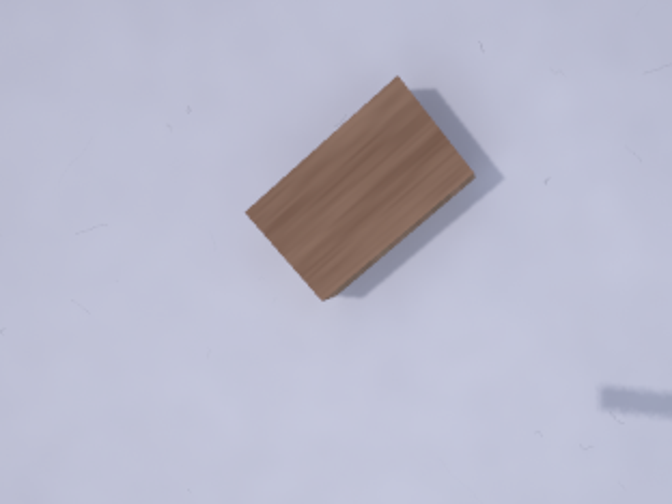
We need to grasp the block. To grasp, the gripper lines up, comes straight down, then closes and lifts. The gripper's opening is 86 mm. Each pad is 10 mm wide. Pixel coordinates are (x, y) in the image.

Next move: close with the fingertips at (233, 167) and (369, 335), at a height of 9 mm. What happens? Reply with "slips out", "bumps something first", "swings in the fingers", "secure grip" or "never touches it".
secure grip
